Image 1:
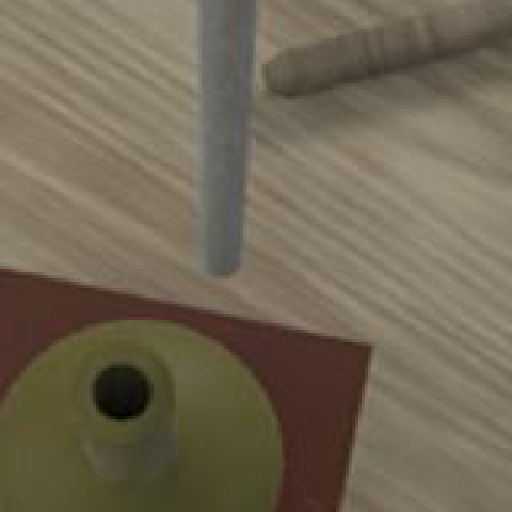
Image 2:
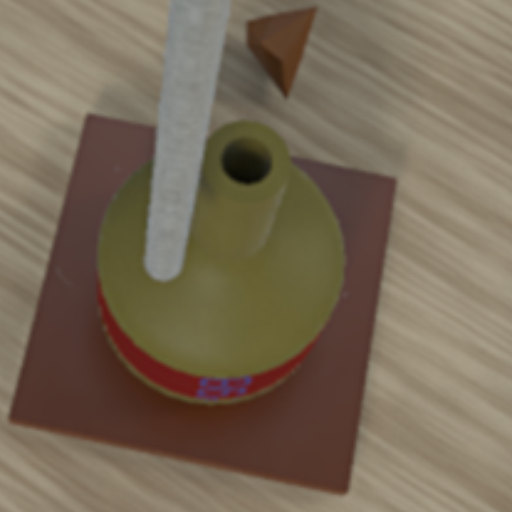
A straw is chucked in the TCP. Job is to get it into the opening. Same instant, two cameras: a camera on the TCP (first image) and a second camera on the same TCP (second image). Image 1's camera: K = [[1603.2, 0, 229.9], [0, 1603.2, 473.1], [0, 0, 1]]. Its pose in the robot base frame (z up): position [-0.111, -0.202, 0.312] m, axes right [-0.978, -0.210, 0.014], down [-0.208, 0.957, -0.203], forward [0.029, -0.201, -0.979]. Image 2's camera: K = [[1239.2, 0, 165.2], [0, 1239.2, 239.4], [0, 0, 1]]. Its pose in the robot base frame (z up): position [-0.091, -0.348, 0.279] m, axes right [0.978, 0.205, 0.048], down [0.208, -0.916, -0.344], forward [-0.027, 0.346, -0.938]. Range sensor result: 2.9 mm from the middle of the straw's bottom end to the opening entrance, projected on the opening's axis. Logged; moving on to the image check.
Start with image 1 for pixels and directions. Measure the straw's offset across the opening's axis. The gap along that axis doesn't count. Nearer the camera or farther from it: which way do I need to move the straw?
Nearer the camera.
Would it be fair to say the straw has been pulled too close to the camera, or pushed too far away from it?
pushed
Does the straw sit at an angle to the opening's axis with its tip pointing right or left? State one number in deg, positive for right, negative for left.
0.0
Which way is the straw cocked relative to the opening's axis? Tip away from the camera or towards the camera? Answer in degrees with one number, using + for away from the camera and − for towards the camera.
0.0
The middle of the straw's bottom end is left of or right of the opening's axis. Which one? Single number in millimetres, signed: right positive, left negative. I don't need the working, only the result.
16.2
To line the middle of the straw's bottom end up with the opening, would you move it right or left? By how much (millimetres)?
16.2 mm left
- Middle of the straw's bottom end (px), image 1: (221, 258)
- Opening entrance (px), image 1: (121, 392)
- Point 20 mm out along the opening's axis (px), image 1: (114, 355)
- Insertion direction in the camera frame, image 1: [-0.01, 0.20, 0.98]
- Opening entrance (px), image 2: (246, 161)
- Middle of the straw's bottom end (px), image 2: (163, 262)
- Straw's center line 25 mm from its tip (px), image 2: (171, 206)
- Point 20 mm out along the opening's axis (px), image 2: (260, 110)
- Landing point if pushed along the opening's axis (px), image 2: (162, 268)
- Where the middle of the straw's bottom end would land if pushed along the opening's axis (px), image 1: (221, 265)
